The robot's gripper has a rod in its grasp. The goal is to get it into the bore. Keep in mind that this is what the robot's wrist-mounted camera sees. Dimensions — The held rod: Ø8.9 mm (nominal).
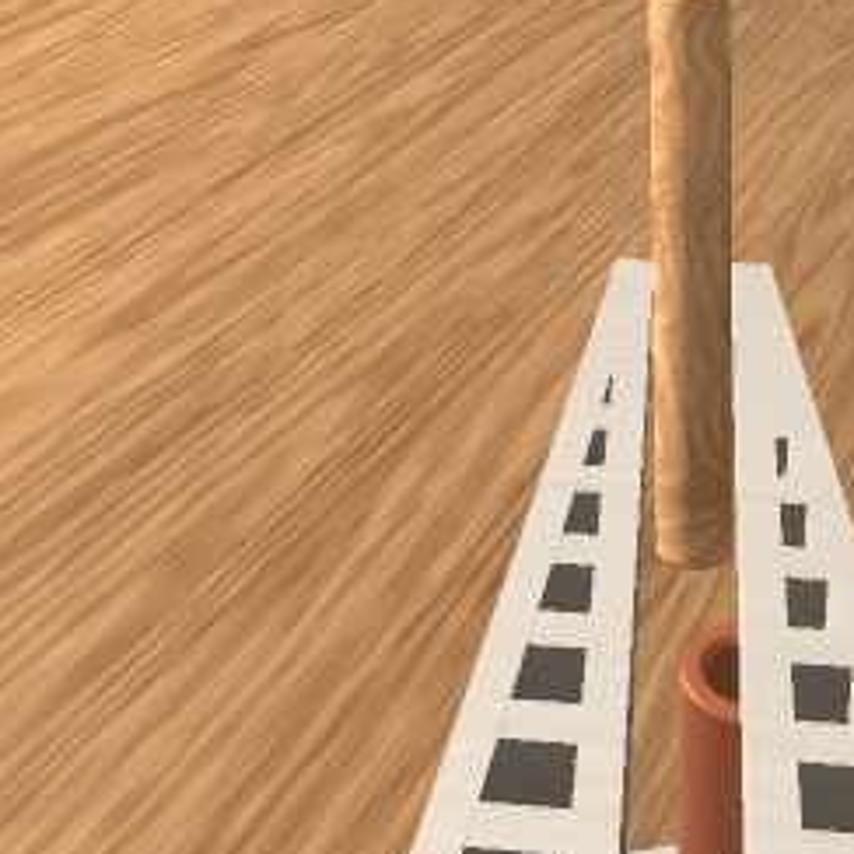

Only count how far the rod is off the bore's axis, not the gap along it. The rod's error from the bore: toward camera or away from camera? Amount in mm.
Toward camera, 5.9 mm.
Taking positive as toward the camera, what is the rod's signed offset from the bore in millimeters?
+5.9 mm
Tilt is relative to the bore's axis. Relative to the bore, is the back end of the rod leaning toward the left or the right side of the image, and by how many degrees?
Toward the left side, 2 degrees
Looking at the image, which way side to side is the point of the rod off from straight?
Right
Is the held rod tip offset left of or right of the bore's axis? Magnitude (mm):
Left, 6.0 mm
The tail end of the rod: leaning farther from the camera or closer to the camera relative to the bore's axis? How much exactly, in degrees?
Farther, 20°
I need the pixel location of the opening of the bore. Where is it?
(742, 669)
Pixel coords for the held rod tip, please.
(694, 555)
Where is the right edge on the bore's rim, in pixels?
(780, 672)
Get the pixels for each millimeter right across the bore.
8.2
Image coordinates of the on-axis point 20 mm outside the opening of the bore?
(747, 545)
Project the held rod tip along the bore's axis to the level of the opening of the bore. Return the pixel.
(692, 703)
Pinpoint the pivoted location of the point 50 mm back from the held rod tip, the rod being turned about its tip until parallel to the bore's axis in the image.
(701, 174)
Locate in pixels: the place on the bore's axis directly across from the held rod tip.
(748, 522)
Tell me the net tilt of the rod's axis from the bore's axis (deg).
20°
